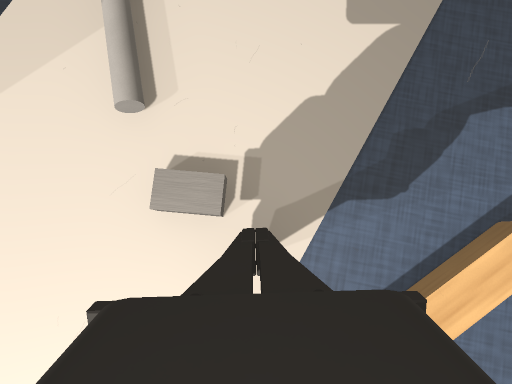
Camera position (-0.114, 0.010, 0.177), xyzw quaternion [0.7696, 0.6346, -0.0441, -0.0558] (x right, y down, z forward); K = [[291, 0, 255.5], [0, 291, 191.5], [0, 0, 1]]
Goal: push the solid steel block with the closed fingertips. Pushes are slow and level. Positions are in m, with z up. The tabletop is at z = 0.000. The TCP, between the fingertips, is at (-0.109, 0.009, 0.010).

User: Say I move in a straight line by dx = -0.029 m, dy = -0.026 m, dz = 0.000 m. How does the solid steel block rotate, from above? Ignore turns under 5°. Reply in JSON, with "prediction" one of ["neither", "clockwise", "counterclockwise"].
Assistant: {"prediction": "neither"}

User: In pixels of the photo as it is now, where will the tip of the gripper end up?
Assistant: (200, 202)
